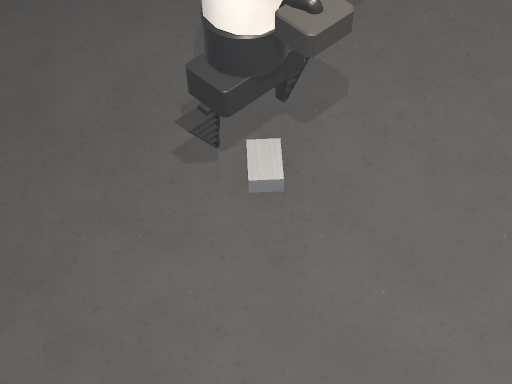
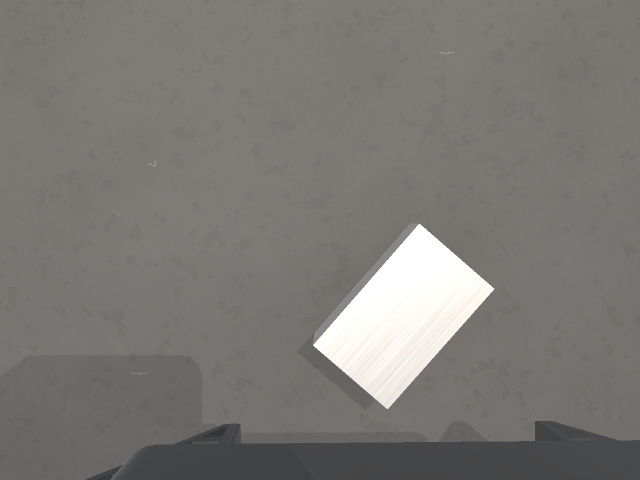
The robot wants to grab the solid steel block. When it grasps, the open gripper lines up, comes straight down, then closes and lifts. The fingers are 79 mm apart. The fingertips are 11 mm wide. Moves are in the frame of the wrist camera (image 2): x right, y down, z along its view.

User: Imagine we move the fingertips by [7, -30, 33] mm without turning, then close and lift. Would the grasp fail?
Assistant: No.

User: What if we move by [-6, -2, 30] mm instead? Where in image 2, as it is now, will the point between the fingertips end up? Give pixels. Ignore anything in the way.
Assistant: [355, 394]

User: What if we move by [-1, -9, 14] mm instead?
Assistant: [375, 391]

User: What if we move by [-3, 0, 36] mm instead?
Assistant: [362, 395]
